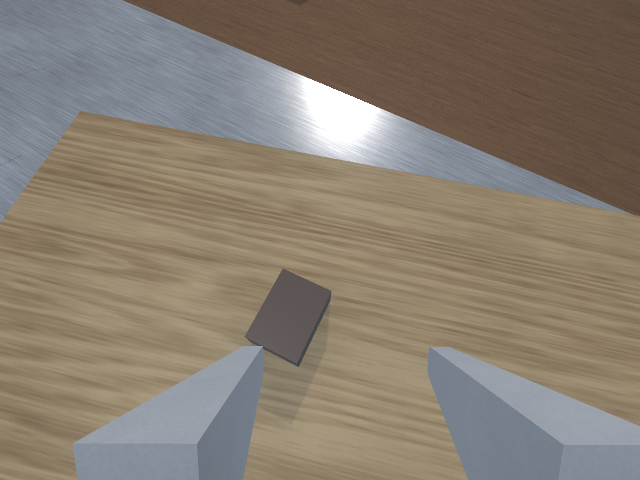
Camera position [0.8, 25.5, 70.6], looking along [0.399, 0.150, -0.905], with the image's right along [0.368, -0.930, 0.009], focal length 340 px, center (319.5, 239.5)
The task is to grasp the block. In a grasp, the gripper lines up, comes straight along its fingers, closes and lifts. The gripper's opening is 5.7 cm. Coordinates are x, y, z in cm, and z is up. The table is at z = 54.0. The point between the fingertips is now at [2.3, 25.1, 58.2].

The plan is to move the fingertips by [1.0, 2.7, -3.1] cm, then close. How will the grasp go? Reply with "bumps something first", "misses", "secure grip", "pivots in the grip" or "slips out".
secure grip
